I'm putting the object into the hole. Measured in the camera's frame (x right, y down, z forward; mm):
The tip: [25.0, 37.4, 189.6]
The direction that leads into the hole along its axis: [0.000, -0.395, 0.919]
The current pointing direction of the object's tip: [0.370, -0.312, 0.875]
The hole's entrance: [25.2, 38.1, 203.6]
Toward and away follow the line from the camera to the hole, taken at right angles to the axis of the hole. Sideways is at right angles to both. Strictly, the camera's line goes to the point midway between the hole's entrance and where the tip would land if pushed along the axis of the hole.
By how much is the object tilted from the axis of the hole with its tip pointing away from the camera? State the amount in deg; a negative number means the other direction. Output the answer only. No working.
8
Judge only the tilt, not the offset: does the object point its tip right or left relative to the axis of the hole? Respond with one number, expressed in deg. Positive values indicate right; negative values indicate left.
20
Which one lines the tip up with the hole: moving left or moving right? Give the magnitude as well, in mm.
left, 1 mm
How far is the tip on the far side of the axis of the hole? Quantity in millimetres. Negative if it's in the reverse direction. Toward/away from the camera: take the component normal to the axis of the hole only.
-6
